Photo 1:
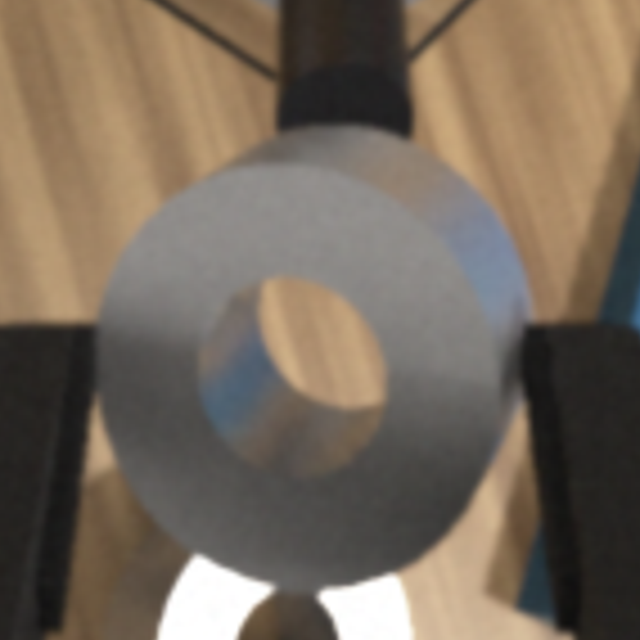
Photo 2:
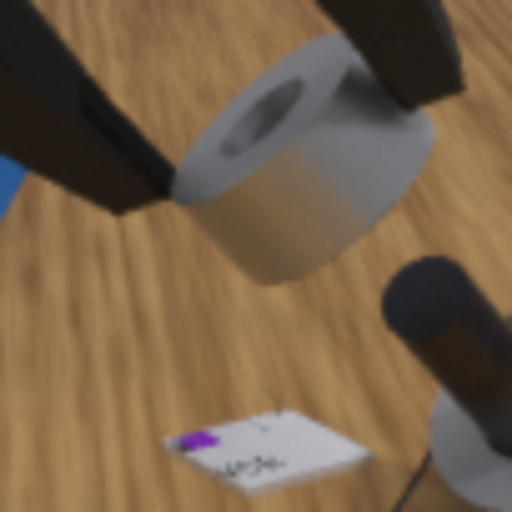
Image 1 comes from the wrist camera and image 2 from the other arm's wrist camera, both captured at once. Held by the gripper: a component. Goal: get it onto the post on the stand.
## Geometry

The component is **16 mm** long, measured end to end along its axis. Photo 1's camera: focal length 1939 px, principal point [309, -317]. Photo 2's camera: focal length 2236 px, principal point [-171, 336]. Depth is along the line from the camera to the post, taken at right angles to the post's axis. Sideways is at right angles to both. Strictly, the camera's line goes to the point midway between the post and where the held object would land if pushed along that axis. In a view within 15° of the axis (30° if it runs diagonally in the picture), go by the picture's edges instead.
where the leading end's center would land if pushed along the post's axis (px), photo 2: [420, 295]
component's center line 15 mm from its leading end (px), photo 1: [295, 372]
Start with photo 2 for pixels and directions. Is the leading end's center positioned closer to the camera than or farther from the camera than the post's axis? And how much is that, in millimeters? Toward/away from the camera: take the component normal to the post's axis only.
farther, 0.7 mm
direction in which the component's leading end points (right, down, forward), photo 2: [0.71, 0.67, 0.22]
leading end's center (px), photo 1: [344, 317]
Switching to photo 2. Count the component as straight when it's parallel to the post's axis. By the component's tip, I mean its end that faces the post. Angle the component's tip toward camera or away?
away
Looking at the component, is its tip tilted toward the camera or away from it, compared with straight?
toward
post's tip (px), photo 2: [424, 297]
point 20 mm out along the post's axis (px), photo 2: [366, 230]
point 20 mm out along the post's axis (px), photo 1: [348, 262]
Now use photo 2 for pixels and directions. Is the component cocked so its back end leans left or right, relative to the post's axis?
left
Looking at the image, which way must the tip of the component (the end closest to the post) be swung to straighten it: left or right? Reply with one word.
left
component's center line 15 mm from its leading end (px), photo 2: [267, 125]
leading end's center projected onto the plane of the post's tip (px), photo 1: [339, 116]
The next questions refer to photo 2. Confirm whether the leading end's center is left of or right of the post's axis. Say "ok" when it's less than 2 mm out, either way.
ok
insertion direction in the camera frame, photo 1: [0.00, -0.41, 0.91]
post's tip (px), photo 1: [345, 121]
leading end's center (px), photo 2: [340, 201]
